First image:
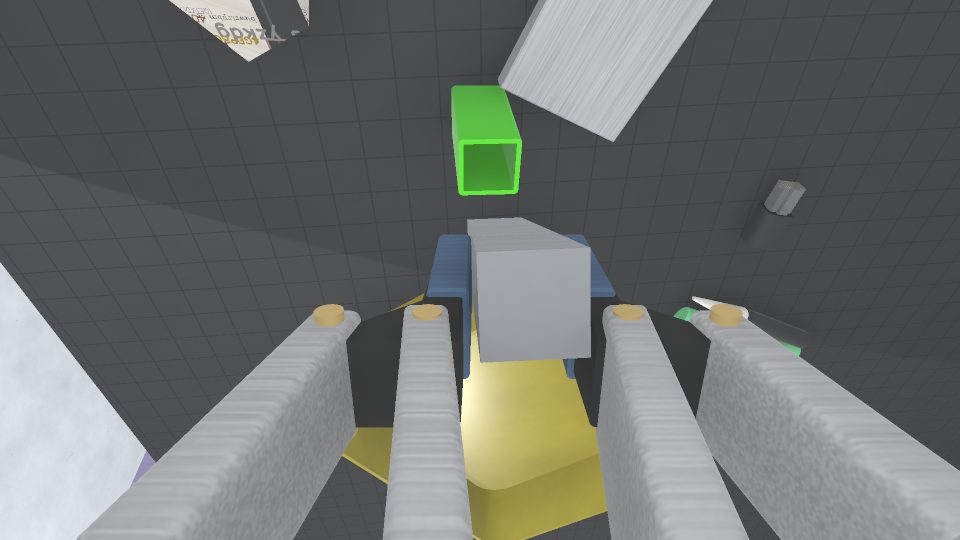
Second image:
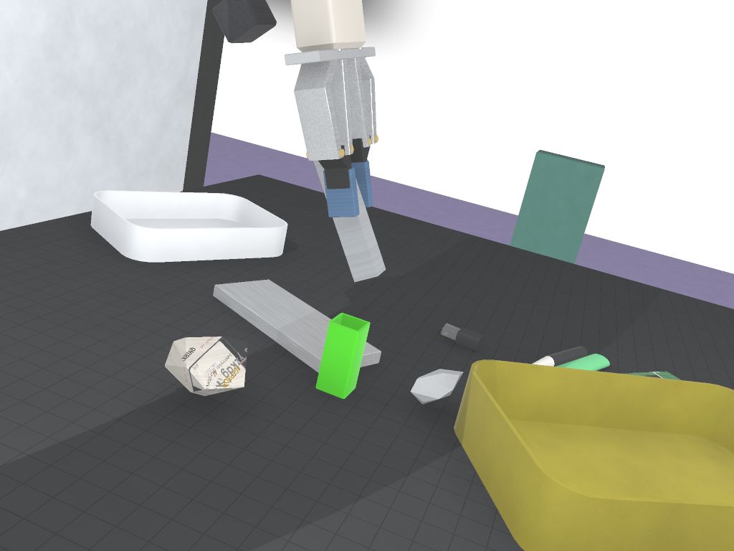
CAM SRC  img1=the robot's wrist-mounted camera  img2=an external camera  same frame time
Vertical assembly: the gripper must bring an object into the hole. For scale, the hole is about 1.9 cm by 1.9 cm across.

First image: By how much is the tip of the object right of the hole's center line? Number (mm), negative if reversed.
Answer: -3.2
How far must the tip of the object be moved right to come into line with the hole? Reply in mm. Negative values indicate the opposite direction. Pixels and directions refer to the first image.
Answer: 3.2
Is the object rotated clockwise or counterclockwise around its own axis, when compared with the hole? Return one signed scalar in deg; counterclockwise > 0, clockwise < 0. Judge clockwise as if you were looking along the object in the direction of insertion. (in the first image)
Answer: 1
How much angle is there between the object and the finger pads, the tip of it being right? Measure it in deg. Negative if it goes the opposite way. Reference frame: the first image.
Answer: -2
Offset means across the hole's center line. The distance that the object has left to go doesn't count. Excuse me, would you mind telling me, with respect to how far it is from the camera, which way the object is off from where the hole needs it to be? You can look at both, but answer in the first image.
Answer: Too far from the camera
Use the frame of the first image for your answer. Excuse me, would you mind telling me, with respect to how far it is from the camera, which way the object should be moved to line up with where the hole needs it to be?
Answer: Nearer the camera
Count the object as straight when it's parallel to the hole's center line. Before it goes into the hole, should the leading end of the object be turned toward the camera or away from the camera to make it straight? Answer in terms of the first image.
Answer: toward
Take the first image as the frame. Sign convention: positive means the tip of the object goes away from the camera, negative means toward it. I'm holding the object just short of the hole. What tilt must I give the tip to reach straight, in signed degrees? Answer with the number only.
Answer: -31
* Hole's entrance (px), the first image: (489, 167)
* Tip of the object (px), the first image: (495, 245)
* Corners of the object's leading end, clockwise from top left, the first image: (467, 219), (521, 217), (522, 270), (469, 273)
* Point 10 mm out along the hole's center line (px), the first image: (492, 181)
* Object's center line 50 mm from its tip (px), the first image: (510, 268)
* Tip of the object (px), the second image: (370, 275)
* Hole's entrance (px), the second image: (350, 322)
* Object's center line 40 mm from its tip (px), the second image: (351, 218)
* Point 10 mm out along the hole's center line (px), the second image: (353, 308)
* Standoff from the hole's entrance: 37.0 mm
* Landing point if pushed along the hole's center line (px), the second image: (359, 326)
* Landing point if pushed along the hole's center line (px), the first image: (484, 185)
